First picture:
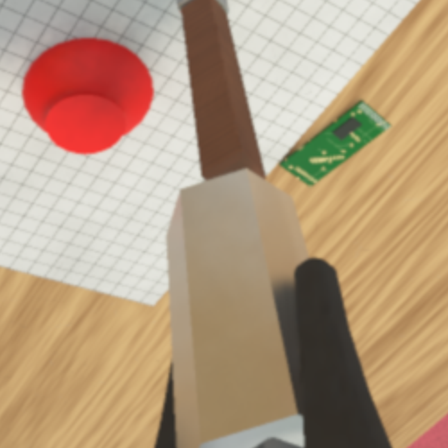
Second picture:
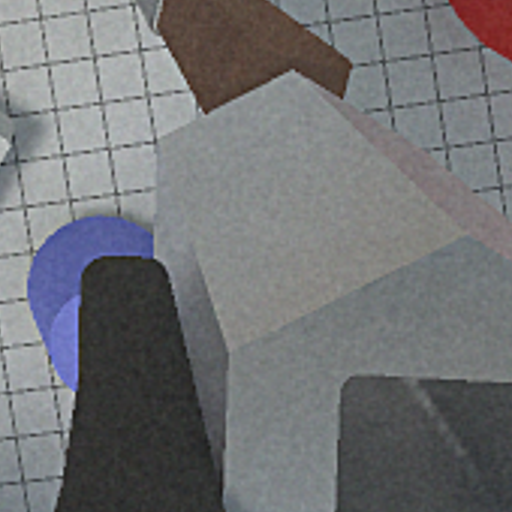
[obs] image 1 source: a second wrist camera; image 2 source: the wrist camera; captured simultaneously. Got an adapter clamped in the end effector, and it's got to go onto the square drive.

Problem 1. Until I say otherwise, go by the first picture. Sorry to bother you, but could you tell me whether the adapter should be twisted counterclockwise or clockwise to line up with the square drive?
Clockwise
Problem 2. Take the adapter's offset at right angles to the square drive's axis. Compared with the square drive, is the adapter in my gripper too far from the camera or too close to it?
It's too close to the camera.
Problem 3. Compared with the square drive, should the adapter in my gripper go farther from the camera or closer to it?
It should go farther from the camera.
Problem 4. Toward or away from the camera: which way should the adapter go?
Away from the camera
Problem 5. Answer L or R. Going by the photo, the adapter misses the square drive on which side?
L
